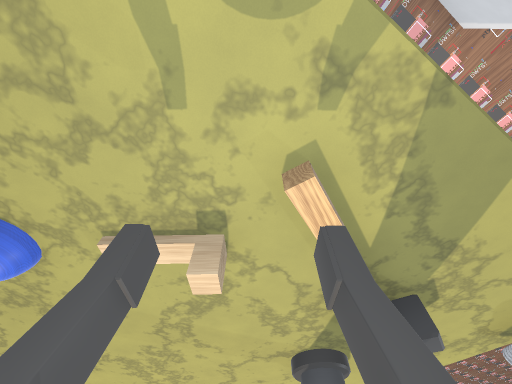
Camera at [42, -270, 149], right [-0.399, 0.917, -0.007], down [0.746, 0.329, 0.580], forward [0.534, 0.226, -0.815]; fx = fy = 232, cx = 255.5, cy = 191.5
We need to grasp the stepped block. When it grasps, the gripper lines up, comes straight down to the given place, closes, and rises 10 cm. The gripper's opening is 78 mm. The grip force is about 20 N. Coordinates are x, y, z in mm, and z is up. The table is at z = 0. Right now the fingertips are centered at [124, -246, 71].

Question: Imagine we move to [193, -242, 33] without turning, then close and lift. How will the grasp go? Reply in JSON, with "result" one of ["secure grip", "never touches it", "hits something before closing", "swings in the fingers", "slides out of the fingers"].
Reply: {"result": "secure grip"}

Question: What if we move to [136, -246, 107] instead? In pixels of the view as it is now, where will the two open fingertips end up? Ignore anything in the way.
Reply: [116, 330] and [318, 332]

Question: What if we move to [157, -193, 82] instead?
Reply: [232, 318] and [369, 319]

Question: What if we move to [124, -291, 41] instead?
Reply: [92, 176] and [234, 177]

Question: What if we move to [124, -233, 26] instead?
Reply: [201, 194] and [320, 195]

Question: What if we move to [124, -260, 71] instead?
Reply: [125, 231] and [291, 232]

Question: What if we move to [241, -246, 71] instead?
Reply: [129, 338] and [232, 339]

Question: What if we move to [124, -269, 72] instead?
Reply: [104, 228] and [274, 229]
